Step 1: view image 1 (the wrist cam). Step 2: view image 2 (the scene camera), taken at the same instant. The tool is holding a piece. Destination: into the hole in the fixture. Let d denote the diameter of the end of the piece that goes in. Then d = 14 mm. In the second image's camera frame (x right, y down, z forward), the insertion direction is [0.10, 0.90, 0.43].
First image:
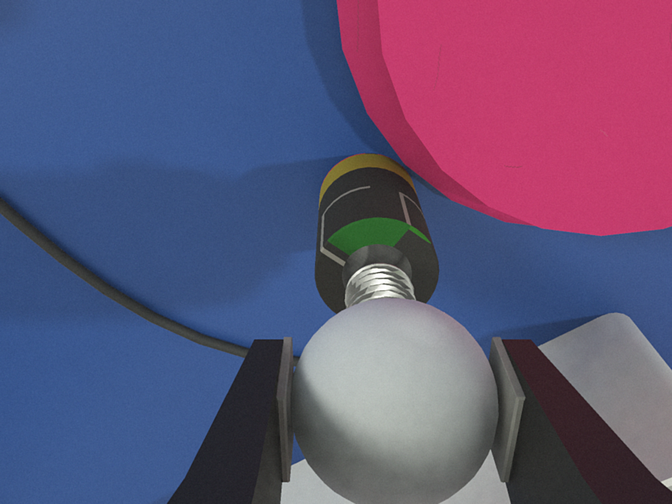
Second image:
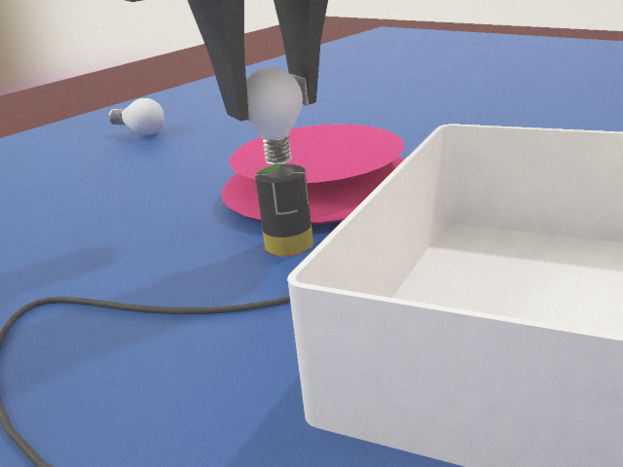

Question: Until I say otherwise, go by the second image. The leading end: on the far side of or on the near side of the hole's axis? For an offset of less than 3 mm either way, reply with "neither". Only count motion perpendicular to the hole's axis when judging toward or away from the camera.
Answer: neither

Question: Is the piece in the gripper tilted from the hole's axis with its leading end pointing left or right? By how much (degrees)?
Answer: 0.0 degrees

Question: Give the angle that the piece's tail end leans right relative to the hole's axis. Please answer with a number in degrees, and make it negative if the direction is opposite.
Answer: 0.0
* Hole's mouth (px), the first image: (376, 275)
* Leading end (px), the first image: (379, 291)
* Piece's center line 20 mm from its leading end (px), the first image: (386, 351)
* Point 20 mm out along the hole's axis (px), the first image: (383, 330)
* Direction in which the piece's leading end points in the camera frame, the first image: [0.00, -0.46, 0.89]
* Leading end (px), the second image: (278, 160)
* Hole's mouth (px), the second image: (280, 172)
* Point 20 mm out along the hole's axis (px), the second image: (275, 135)
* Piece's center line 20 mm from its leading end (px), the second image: (274, 123)
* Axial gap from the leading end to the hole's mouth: 6.6 mm
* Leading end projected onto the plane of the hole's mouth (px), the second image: (280, 172)
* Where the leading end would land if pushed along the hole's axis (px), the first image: (376, 275)
